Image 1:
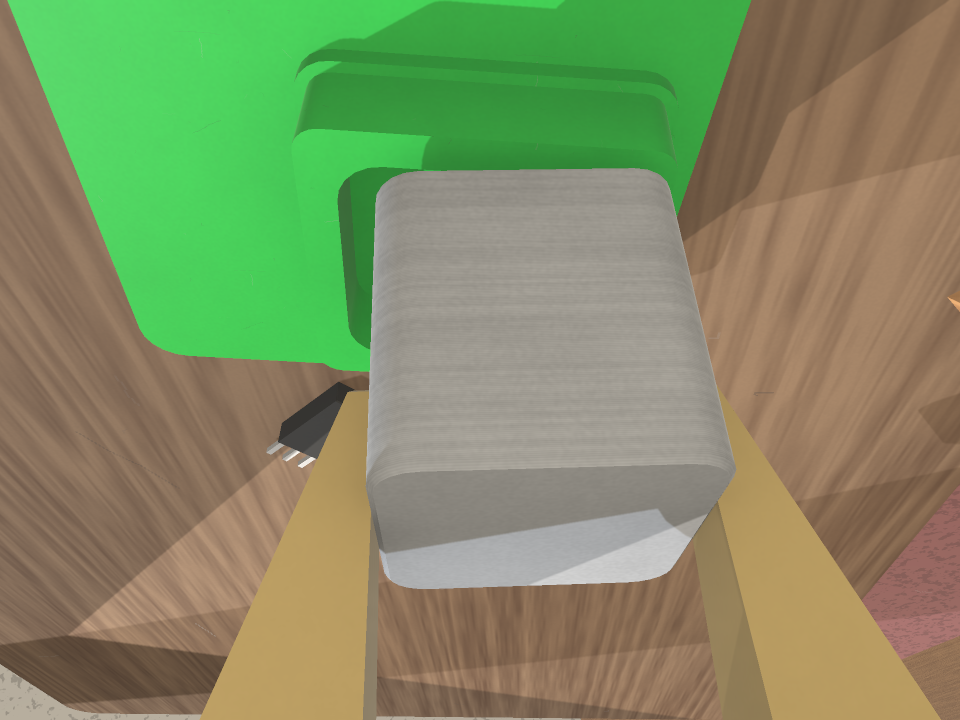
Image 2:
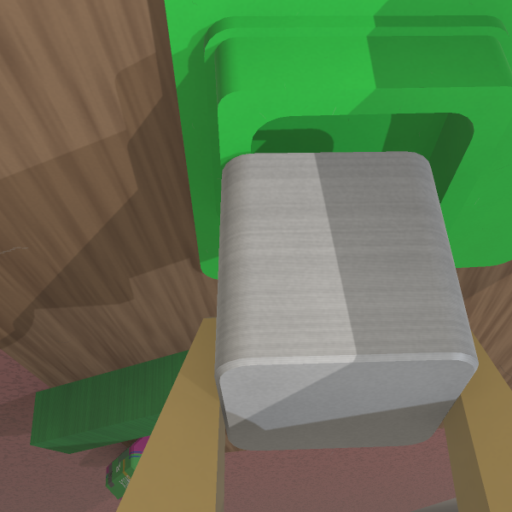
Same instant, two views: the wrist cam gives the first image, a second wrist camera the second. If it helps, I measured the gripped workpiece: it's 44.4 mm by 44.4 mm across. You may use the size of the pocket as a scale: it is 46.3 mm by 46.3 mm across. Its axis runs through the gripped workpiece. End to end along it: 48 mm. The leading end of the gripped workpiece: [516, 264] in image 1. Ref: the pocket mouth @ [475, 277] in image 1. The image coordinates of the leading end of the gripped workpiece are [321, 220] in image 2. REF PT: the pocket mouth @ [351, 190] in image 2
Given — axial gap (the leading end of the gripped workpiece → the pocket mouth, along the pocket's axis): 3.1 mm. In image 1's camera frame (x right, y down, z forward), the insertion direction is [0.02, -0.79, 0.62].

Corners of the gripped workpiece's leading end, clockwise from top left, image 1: [378, 171], [671, 167], [621, 334], [396, 339]
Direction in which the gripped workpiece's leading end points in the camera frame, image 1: [-0.04, -0.84, 0.55]
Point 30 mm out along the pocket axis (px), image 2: [373, 306]
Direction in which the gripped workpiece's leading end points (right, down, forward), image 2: [-0.04, -0.84, 0.55]
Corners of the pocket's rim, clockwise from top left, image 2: [251, 116], [485, 111], [421, 242], [249, 250]

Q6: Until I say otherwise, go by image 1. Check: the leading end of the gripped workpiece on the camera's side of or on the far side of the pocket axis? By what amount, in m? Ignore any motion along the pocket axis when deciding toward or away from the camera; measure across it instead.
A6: 0.0065 m to the camera's side

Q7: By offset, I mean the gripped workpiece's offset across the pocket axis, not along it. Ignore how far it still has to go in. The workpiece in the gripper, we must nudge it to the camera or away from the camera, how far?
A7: Away from the camera, 6.5 mm.
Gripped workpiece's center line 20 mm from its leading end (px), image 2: [328, 291]

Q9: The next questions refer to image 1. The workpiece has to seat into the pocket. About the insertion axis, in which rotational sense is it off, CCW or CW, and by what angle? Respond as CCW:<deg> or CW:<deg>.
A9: CCW:2.5

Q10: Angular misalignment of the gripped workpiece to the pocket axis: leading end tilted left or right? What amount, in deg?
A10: 3.5° left

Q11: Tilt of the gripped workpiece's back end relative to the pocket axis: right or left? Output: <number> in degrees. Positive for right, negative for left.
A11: 3.5

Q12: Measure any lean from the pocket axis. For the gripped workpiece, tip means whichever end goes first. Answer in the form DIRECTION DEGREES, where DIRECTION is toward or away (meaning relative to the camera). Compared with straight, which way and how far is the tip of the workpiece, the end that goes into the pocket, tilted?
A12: toward 5.0

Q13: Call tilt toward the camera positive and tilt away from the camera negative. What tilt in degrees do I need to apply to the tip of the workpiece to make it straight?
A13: -5.0°
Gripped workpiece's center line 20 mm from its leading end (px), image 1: [525, 364]
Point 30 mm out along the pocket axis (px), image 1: [471, 419]
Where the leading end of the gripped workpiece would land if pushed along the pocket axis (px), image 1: [516, 251]
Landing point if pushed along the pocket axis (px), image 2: [320, 210]
